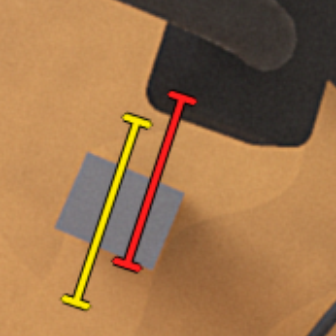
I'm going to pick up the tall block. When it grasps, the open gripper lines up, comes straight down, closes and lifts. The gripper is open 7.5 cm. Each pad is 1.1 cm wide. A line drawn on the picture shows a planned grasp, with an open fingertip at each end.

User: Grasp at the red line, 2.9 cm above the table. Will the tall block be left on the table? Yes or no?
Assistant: No
